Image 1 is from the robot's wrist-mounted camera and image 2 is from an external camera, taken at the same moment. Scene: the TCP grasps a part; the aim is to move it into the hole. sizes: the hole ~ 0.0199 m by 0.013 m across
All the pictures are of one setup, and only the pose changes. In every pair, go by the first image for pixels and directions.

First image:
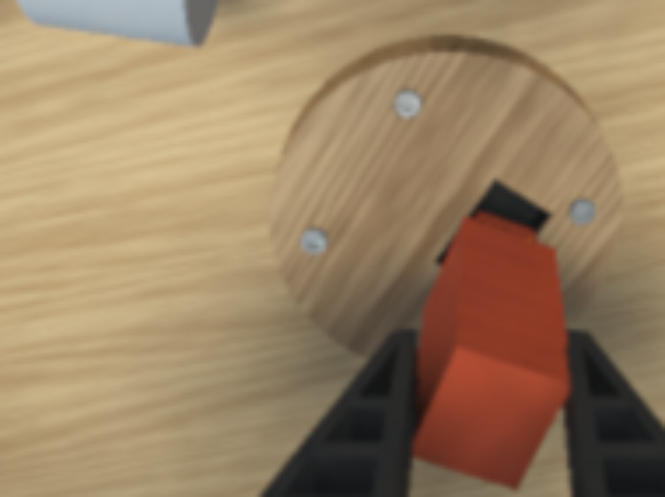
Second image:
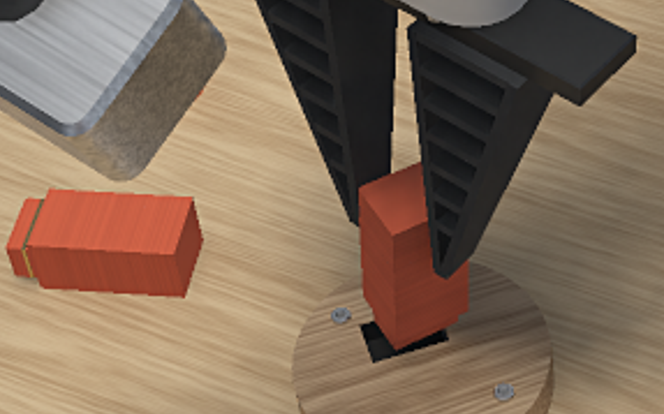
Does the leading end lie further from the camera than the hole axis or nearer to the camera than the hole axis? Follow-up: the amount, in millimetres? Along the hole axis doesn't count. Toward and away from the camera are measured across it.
further, 3.6 mm
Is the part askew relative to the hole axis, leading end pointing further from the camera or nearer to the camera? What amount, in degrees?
nearer, 1.6°
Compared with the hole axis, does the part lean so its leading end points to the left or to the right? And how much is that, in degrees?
right, 4.9°
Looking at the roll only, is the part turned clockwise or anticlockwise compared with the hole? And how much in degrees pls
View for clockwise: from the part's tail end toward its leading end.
anticlockwise, 12.9°
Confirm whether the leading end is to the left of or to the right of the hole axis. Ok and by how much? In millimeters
left, 1.5 mm
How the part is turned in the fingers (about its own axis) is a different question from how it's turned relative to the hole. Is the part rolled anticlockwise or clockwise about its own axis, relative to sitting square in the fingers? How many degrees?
clockwise, 21.8°
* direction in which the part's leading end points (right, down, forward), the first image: [0.00, -0.42, 0.91]

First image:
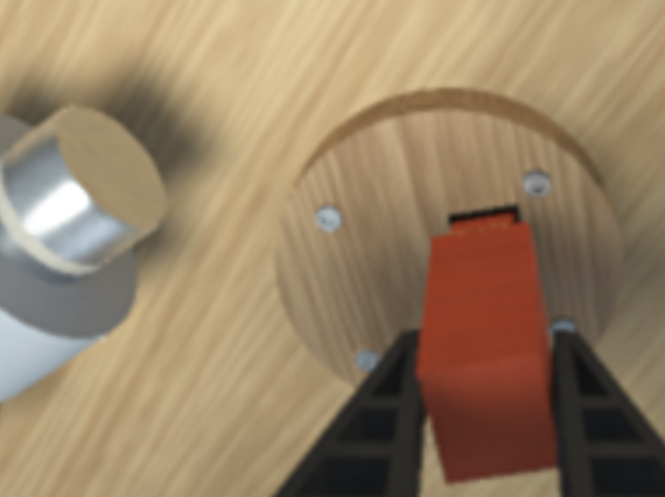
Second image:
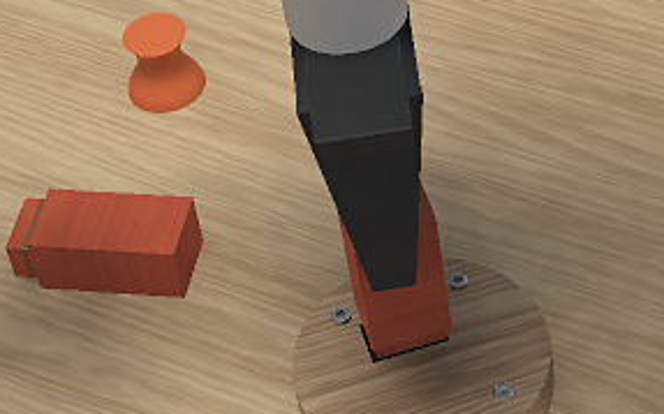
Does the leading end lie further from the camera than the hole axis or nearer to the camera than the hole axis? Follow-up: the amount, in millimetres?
further, 0.5 mm
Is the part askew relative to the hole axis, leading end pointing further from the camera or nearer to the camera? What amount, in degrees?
0.0°
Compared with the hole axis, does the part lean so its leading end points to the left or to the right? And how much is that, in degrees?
0.0°
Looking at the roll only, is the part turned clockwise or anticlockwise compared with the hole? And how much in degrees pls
0.0°
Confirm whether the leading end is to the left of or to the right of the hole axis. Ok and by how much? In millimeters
left, 0.3 mm
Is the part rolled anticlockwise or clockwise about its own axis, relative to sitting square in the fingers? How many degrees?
anticlockwise, 10.2°
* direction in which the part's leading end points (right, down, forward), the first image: [0.00, -0.42, 0.91]

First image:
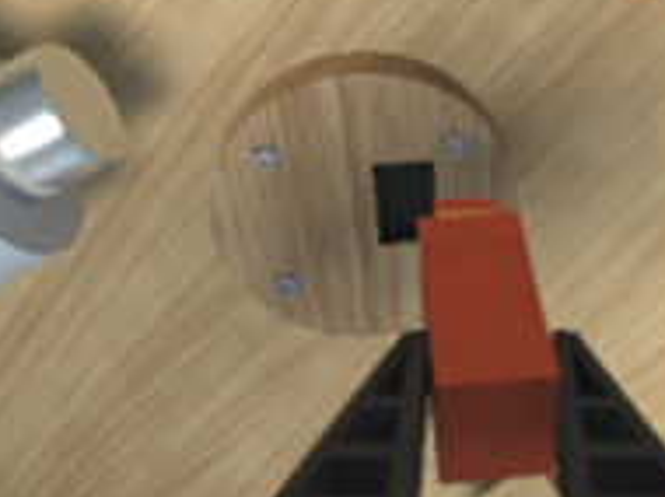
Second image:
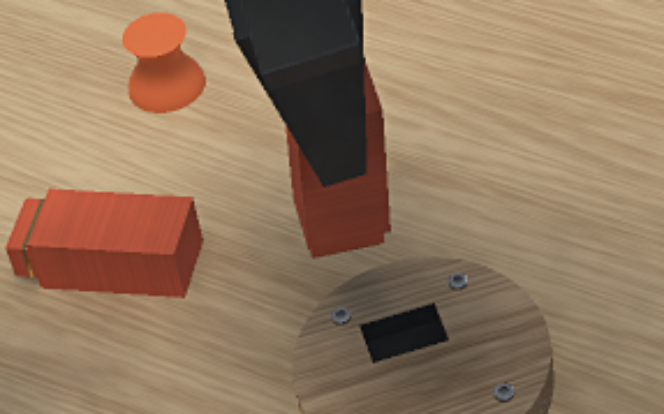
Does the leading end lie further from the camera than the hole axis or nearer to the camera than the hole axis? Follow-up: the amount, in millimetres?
nearer, 8.7 mm
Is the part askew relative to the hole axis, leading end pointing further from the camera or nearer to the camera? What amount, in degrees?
nearer, 4.1°
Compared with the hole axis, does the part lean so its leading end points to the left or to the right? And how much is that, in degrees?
left, 0.1°
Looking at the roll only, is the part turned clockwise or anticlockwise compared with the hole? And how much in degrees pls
clockwise, 2.0°
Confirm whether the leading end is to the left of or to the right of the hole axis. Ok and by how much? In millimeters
right, 10.6 mm
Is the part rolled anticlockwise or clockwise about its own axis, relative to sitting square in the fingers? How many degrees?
clockwise, 0.7°
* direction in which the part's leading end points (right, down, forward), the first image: [-0.12, -0.55, 0.83]

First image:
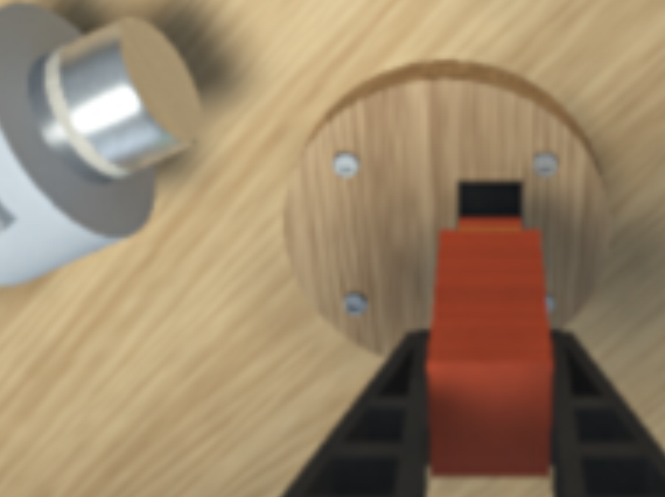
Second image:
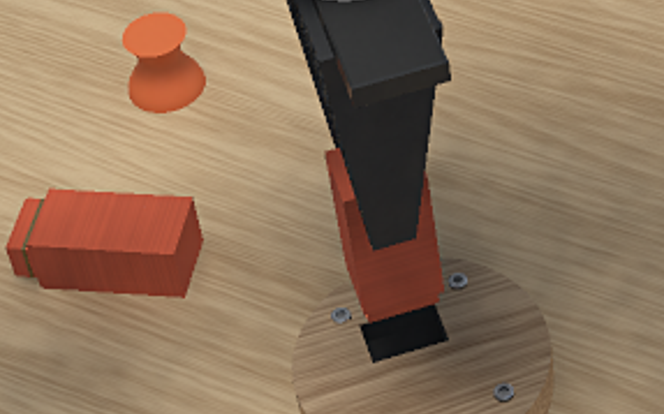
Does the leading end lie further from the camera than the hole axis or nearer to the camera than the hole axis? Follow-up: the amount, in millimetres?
0.0 mm
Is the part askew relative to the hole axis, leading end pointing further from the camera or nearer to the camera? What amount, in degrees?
0.0°
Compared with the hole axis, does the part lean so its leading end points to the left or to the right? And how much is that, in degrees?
0.0°
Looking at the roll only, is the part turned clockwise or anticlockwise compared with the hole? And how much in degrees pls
0.0°
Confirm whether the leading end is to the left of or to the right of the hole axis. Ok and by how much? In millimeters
0.0 mm
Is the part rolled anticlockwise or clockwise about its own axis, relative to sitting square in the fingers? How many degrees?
0.0°
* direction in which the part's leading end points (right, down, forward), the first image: [0.00, -0.42, 0.91]

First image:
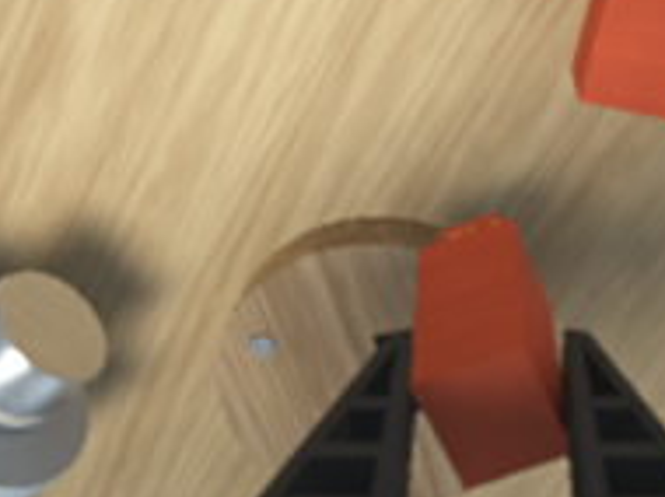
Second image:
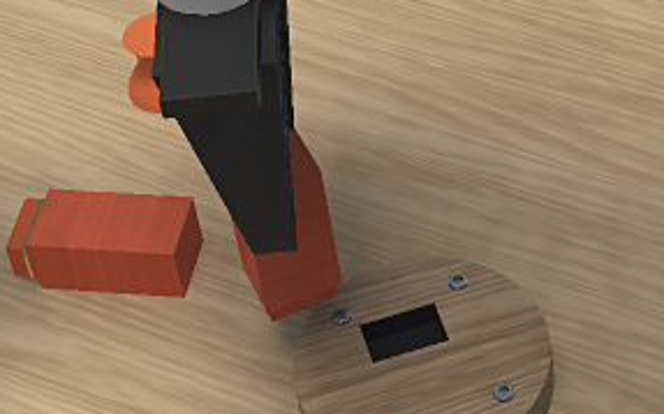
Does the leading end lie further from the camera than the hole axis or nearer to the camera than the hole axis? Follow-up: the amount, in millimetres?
nearer, 27.2 mm
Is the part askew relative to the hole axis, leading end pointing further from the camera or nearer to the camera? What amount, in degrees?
further, 0.3°
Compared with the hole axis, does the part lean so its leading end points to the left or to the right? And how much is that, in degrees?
left, 1.2°
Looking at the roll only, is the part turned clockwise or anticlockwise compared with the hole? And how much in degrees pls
anticlockwise, 7.9°
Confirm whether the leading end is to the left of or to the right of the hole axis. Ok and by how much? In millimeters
right, 11.7 mm
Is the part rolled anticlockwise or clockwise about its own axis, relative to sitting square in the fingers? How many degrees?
anticlockwise, 21.9°
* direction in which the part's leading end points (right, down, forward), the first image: [-0.03, -0.42, 0.91]
